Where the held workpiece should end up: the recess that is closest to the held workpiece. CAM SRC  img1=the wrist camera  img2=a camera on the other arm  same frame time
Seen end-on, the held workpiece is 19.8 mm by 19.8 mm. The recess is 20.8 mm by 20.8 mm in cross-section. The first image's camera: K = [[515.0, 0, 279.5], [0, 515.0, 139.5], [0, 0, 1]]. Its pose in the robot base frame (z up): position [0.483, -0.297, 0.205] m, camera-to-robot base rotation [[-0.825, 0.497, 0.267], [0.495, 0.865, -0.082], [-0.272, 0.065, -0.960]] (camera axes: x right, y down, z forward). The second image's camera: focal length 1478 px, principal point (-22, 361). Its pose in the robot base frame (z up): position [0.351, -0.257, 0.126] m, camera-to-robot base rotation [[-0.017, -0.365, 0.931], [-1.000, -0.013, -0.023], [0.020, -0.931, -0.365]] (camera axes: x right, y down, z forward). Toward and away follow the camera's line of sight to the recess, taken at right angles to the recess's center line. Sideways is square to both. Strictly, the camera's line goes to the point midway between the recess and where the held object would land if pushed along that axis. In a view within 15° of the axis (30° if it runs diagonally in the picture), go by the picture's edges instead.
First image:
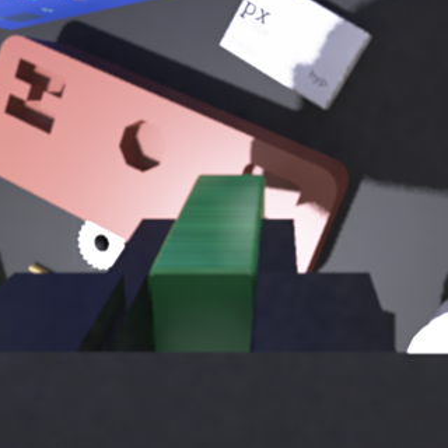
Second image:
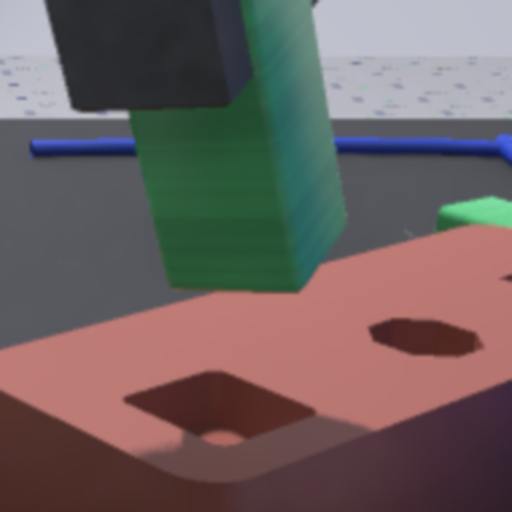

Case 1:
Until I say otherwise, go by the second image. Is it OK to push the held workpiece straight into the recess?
Not yet. Tilt the held workpiece's tail end 14 deg right and 12 deg away from the camera, pivoting on its leading end. Turn it 20 deg clockwise, as seen from its tail end. Move the held workpiece 3.6 mm left and 1.6 mm toward the camera. Then slide it straight in.
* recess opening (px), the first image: (263, 202)
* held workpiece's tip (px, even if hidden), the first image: (231, 205)
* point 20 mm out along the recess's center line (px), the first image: (242, 214)
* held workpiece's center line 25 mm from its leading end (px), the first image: (222, 242)
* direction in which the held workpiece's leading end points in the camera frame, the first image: [0.00, -0.24, 0.97]
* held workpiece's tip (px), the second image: (258, 258)
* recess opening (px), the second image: (219, 405)
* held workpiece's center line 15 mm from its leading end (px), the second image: (239, 159)
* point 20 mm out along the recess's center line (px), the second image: (230, 271)
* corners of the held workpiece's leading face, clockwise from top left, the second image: (222, 225), (344, 226), (299, 294), (171, 290)
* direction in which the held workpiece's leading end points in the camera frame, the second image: [0.26, 0.83, 0.48]
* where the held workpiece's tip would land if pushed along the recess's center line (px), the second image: (245, 403)
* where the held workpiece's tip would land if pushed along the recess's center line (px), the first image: (255, 193)
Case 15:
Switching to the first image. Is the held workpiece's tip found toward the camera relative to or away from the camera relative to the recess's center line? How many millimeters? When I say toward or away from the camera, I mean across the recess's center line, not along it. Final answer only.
0.9 mm away
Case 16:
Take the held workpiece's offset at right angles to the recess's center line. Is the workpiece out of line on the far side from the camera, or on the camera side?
On the far side from the camera, 0.9 mm.
